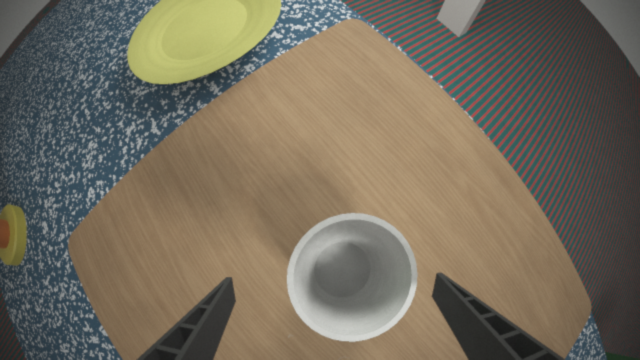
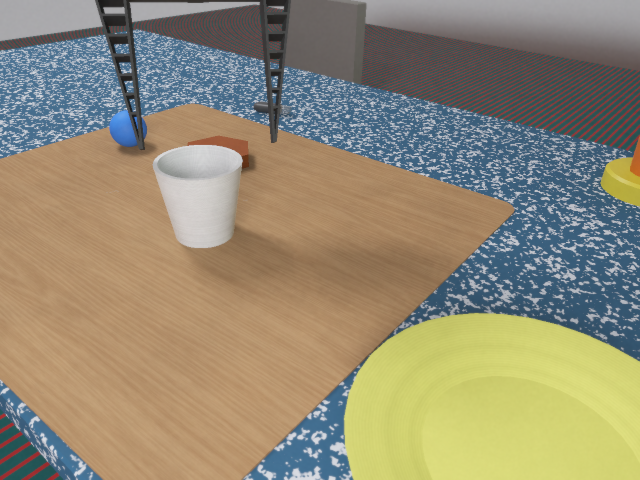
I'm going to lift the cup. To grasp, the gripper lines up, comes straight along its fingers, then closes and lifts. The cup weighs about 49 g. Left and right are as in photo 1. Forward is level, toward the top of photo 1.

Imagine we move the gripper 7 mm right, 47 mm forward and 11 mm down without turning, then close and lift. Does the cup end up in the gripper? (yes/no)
no

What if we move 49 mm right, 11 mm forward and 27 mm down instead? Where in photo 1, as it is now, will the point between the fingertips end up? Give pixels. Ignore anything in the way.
(410, 264)

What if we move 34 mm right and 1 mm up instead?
(401, 289)
